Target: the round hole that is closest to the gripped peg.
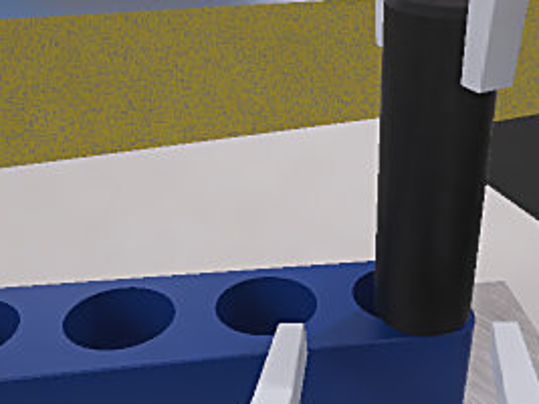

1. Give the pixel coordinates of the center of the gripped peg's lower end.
[421, 310]
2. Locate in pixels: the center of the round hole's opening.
[400, 293]
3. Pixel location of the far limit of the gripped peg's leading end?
[423, 286]
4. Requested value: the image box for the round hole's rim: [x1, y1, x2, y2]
[352, 267, 447, 321]
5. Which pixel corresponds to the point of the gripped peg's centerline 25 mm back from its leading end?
[427, 236]
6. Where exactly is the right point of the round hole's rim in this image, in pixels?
[447, 297]
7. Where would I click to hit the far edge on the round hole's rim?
[402, 267]
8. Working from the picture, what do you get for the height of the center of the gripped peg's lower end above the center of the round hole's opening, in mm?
1.6
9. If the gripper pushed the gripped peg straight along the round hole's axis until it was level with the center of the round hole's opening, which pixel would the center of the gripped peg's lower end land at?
[421, 314]
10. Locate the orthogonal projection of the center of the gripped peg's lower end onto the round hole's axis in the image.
[400, 288]
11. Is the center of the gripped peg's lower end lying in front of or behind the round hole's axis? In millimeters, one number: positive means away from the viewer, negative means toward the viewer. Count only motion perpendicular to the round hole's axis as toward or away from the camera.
-10.1
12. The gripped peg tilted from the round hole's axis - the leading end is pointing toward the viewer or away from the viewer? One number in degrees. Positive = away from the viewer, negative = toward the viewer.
1
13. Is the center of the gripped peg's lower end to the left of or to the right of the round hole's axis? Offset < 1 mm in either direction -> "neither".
right
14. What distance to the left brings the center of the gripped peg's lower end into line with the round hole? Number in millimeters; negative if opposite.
7.0
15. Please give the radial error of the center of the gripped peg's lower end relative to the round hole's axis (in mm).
12.3
